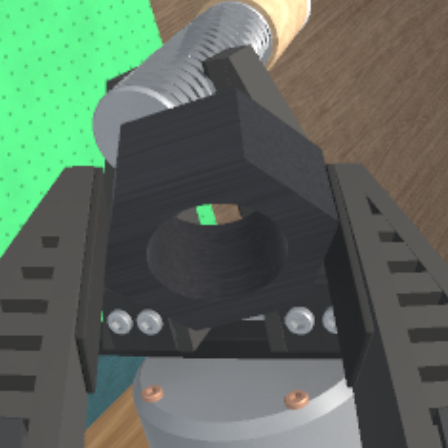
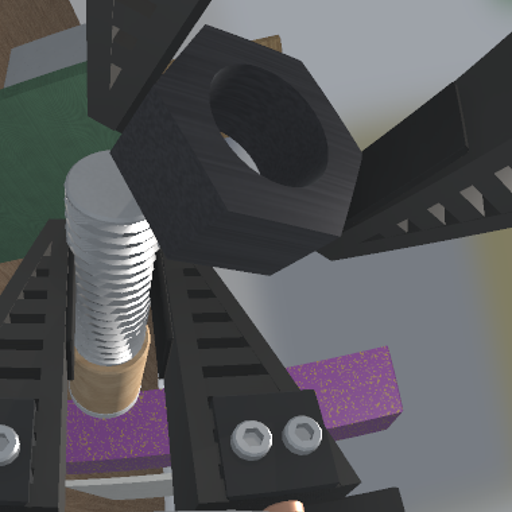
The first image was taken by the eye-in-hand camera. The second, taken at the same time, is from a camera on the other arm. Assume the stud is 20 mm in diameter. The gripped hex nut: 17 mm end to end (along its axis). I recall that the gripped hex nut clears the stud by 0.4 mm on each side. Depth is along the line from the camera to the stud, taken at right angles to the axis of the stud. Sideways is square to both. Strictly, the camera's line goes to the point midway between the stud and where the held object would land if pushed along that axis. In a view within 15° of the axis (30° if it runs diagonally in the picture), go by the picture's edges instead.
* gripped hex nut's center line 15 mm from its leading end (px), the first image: (216, 245)
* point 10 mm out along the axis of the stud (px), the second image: (120, 138)
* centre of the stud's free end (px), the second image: (117, 181)
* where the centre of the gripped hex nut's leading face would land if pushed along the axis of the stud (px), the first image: (226, 159)
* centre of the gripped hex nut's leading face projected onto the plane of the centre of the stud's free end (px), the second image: (206, 208)
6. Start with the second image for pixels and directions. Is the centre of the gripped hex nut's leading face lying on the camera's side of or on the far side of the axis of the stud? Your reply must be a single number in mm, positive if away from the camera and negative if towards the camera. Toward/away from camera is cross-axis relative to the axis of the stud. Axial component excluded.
-3.2
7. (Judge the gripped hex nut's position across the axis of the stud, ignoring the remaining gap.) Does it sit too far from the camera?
No.
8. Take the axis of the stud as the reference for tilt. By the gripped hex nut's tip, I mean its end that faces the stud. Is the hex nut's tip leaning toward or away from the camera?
It's leaning away from the camera.
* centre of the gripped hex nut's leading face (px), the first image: (212, 179)
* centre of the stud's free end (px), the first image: (138, 137)
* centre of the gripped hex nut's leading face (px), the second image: (214, 177)
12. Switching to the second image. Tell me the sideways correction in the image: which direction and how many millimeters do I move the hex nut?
Left, 16.4 mm
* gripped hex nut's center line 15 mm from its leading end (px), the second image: (264, 129)
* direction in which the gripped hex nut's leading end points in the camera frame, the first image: [0.00, -0.68, 0.74]
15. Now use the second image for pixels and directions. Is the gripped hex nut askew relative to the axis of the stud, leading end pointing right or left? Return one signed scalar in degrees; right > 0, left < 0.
-20
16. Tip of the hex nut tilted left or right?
Left
